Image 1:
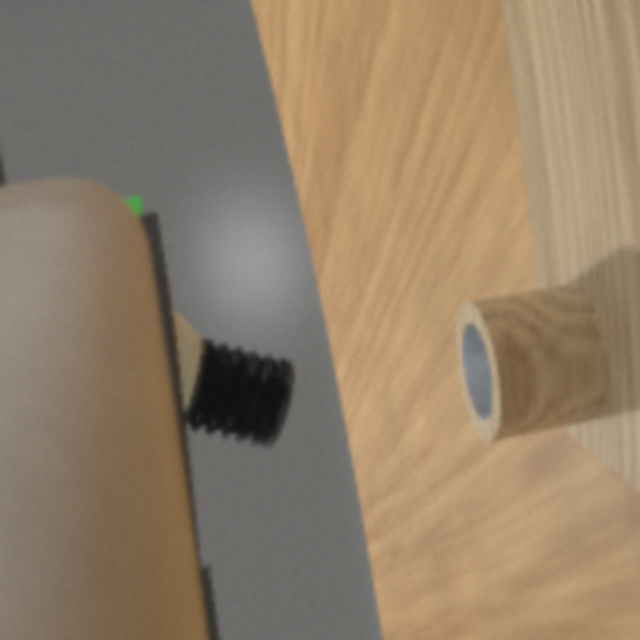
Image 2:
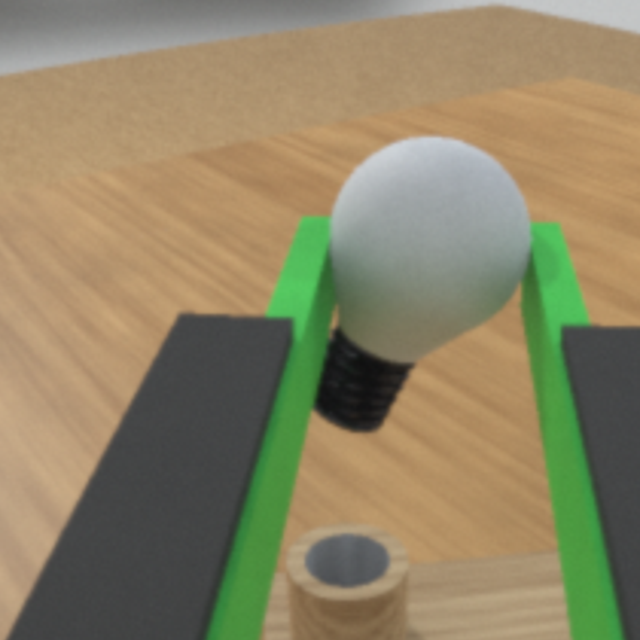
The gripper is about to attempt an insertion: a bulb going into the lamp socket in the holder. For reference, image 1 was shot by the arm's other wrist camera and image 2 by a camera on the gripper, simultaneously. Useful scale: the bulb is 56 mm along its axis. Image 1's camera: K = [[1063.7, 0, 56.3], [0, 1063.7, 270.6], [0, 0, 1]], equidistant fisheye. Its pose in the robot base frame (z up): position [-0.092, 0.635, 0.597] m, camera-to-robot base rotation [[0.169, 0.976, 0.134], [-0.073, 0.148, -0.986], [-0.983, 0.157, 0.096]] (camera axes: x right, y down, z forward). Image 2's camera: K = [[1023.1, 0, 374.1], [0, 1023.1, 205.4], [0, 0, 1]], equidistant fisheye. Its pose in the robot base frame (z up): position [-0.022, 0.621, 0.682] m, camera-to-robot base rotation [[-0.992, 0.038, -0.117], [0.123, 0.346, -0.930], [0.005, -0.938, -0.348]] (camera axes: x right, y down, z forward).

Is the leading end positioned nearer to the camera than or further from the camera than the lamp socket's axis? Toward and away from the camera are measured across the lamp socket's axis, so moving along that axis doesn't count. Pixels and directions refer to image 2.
further
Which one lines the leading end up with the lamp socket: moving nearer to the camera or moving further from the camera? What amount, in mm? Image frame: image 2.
2.2 mm nearer
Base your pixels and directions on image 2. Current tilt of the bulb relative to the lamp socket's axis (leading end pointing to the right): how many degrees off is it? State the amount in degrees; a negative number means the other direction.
-24
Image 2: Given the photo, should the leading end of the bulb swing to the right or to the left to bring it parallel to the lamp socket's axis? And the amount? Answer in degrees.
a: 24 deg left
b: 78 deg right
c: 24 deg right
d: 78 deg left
c
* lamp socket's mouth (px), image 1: (477, 372)
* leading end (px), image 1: (279, 404)
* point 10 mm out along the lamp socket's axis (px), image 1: (424, 381)
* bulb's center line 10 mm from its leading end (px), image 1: (225, 391)
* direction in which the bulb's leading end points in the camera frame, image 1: [0.97, 0.25, 0.00]
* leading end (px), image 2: (342, 407)
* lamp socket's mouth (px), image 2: (347, 560)
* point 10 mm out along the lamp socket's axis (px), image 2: (346, 522)
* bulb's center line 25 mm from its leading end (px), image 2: (398, 299)
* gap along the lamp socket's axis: 36.1 mm
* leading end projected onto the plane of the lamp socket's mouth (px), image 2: (344, 553)
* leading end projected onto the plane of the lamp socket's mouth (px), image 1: (473, 371)
